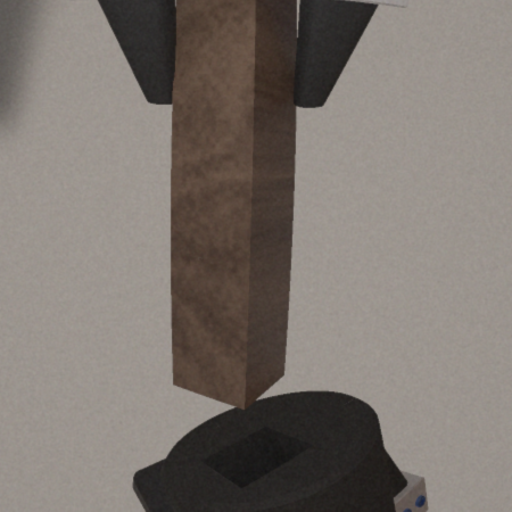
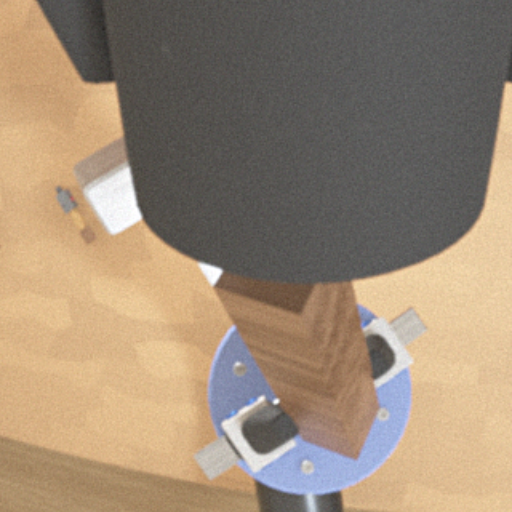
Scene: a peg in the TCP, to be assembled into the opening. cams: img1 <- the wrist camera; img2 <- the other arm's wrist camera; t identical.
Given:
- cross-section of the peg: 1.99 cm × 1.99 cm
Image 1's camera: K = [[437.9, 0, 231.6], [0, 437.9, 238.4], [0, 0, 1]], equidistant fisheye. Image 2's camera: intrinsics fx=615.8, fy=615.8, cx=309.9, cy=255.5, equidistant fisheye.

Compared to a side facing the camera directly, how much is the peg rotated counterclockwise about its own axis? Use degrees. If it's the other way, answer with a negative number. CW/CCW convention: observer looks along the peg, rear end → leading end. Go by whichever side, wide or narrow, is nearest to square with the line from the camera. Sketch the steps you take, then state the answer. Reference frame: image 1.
Across its leading end, its midline runs from (197, 370) to (266, 391)
Square to the camera, that would run from (189, 379) to (270, 381)
So it's rolled about 32° clockwise
Final answer: -32
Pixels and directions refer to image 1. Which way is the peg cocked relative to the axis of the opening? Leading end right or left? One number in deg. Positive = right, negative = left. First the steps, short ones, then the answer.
Leading end at (230, 380)
50 mm back along its center line: (235, 172)
If it were straight, that would be at (172, 183)
The difference has a component of 60.7 px right
At about 4.37 px/mm, that's 60.7 / 4.37 = 13.9 mm
Its rear end leans asin(13.9 / 50) = 16° that way, so its leading end points left
Final answer: -16
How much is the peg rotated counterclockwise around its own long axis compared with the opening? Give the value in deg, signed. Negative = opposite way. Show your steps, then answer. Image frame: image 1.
Across its leading end, its midline runs from (197, 370) to (266, 391)
Matched to the opening, that would run from (210, 365) to (253, 398)
So it's rolled about 26° counterclockwise
Final answer: 26
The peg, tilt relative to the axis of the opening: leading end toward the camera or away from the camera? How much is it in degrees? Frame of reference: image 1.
away, 11°
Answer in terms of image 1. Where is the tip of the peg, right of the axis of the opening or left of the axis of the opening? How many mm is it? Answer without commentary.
left, 0.4 mm
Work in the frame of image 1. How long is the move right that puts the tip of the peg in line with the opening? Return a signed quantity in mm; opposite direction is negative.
0.4
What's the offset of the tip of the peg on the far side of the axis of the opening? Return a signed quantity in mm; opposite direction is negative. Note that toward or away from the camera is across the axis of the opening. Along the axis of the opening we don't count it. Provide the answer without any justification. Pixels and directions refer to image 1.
-0.2
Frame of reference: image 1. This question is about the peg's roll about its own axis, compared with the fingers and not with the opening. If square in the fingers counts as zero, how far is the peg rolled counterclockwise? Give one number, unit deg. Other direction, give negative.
-32
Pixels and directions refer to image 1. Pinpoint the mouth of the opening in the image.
(254, 451)
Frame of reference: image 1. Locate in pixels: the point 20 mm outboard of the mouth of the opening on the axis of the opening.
(233, 384)
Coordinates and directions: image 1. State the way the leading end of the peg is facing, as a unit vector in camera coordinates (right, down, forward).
[-0.02, 0.99, 0.17]
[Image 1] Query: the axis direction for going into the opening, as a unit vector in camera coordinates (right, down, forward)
[0.28, 0.96, 0.02]
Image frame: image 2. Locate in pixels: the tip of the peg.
(276, 260)
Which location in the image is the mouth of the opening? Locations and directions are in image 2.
(275, 166)
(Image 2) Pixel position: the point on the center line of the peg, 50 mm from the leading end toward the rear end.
(318, 366)
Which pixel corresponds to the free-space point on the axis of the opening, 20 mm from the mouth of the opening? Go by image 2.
(279, 254)
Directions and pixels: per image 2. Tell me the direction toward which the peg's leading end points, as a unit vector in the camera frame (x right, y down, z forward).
[-0.18, -0.58, -0.80]
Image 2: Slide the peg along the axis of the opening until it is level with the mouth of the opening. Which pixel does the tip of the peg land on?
(273, 166)
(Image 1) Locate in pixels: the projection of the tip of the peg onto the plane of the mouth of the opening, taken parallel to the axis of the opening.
(253, 452)
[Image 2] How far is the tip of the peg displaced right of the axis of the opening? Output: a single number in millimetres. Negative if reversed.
-0.5
